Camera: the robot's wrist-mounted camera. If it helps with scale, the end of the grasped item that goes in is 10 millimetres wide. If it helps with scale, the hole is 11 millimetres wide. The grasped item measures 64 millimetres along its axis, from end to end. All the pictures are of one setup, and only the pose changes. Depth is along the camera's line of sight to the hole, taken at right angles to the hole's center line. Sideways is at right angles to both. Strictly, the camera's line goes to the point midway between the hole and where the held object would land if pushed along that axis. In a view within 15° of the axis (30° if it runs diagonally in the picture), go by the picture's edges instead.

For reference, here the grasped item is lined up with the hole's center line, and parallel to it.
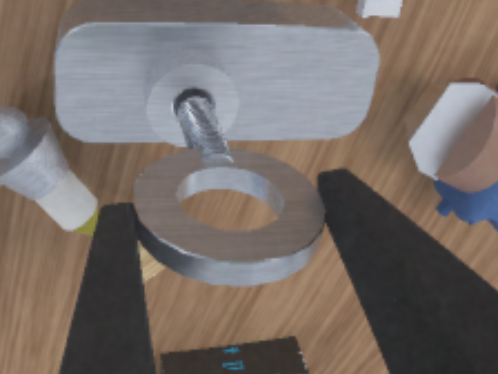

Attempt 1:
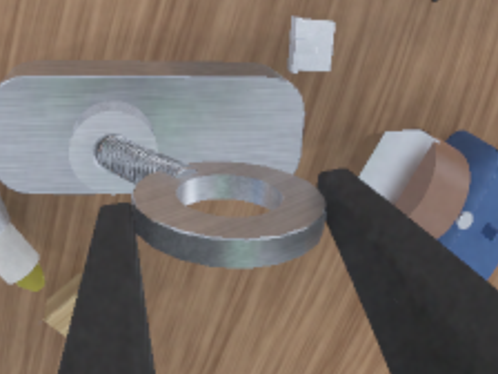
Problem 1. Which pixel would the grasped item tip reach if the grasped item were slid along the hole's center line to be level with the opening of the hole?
(112, 134)

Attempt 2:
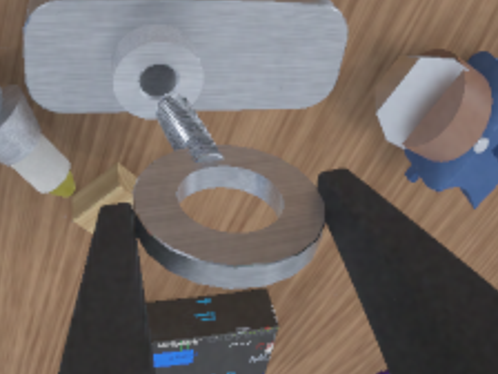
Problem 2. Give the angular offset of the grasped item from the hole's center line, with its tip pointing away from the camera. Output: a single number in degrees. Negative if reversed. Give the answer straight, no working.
3
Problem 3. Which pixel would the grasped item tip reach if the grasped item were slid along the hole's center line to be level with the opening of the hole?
(166, 86)

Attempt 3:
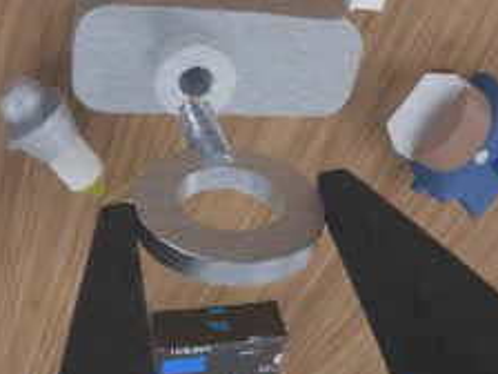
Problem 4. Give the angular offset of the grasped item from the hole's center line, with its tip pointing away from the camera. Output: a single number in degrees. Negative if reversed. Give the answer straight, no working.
3
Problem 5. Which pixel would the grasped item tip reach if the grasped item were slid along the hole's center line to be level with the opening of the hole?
(181, 72)

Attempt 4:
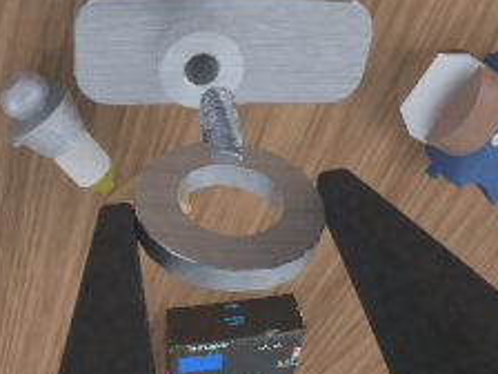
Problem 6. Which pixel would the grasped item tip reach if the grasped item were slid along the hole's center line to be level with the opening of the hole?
(203, 66)

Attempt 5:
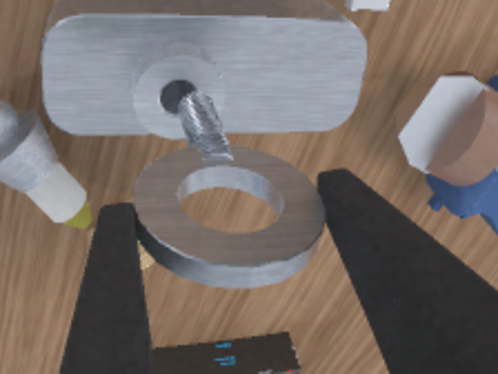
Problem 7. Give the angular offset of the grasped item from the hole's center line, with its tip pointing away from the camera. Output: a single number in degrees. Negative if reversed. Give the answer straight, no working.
-2
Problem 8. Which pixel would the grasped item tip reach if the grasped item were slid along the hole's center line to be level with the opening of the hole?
(192, 98)

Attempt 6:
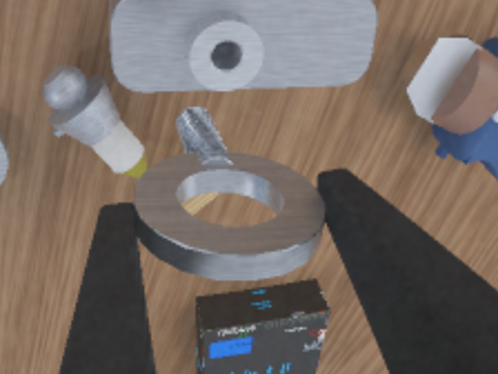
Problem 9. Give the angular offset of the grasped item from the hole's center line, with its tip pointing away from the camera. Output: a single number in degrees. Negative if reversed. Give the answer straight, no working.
4
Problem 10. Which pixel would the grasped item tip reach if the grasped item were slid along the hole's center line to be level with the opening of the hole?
(174, 64)

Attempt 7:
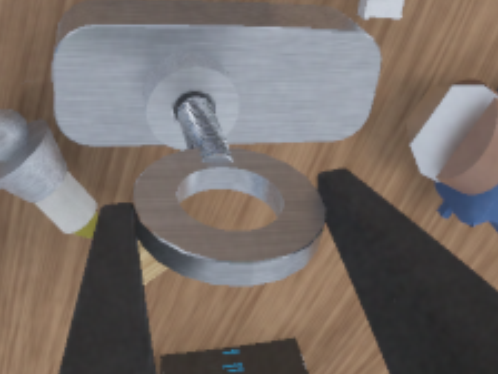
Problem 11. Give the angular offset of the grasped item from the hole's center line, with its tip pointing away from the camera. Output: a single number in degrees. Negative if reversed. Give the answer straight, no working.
0
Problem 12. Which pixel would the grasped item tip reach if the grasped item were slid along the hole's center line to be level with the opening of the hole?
(194, 110)
